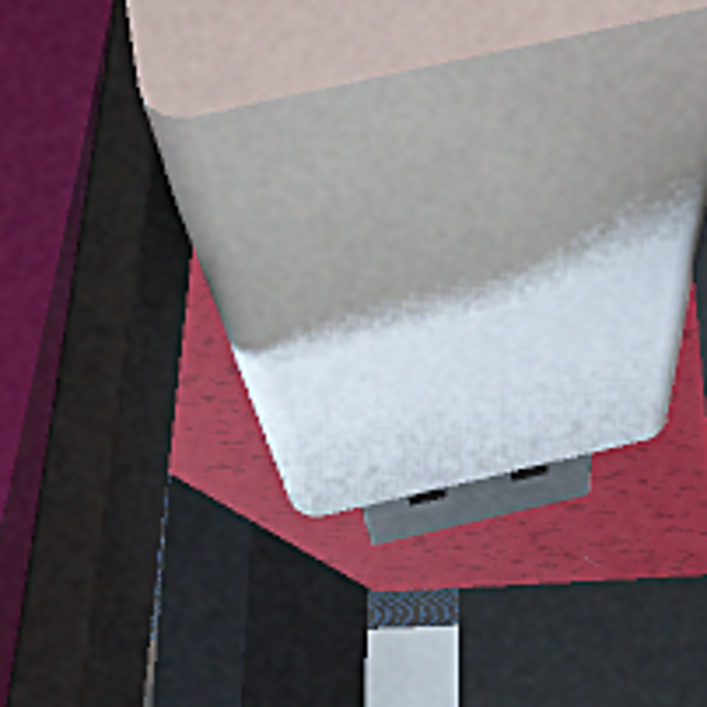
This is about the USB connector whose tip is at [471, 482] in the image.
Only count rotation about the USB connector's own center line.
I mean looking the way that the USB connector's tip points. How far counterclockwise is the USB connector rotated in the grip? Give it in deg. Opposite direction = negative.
13
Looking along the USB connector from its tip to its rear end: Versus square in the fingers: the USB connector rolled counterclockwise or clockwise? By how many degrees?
Clockwise, 13 degrees
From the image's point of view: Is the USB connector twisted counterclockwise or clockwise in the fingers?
Counterclockwise
